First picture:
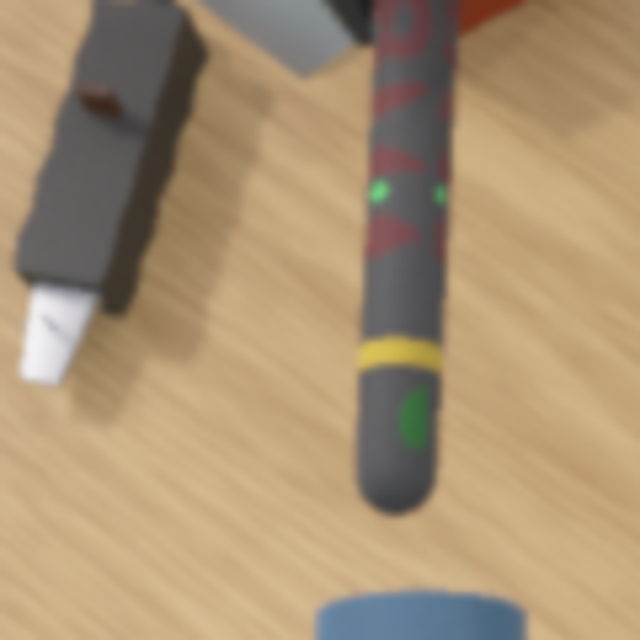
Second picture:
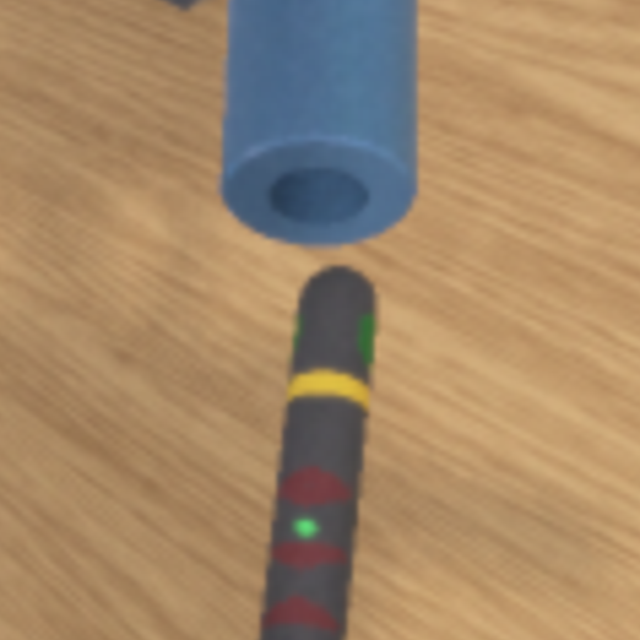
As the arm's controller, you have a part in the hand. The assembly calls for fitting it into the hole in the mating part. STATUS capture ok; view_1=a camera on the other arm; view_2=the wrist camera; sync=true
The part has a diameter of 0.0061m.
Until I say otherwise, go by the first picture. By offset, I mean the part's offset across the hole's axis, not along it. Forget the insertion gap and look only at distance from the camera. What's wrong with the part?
Too far from the camera.
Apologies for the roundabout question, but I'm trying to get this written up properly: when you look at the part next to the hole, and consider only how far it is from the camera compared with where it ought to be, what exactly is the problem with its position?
It's too far from the camera
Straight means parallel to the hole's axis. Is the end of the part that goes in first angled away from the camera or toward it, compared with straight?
away
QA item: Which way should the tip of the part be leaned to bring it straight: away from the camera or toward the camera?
The tip should be leaned 3° toward the camera.
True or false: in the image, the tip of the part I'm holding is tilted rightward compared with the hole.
False
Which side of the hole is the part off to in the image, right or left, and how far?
Left, 1.9 mm
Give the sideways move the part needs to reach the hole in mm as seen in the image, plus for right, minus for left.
+1.9 mm
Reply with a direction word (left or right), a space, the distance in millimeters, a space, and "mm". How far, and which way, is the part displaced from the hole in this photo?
left 1.9 mm
